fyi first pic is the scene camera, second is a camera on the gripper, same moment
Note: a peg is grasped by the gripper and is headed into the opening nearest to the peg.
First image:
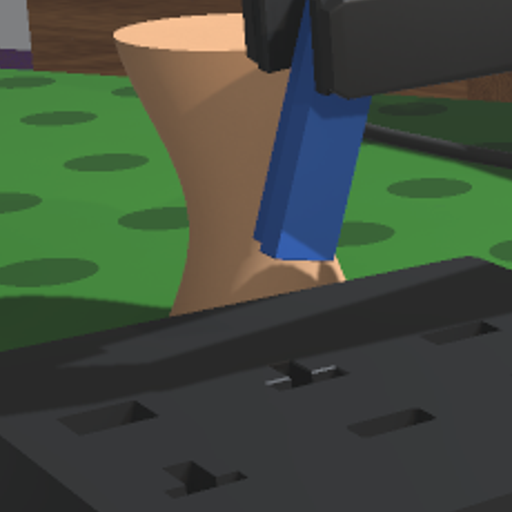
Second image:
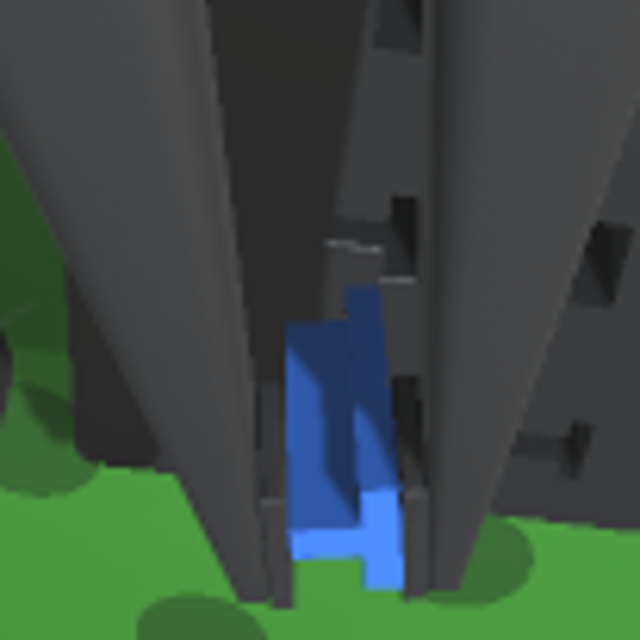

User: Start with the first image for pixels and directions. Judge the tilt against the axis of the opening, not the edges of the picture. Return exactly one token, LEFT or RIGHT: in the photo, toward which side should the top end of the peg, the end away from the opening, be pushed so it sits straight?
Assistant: LEFT
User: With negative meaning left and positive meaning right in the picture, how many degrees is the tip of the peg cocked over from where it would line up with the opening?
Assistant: -15°
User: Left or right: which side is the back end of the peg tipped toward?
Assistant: Right
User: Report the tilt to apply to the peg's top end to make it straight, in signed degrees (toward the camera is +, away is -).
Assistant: +3°
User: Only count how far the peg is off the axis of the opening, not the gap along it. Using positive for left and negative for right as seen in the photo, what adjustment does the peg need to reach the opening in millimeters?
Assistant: -1.0 mm
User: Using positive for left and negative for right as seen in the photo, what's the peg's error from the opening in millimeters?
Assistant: +1.0 mm
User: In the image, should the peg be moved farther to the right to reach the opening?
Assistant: Yes
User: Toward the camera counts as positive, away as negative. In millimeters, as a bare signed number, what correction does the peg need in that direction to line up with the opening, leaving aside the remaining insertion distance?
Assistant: 3.4
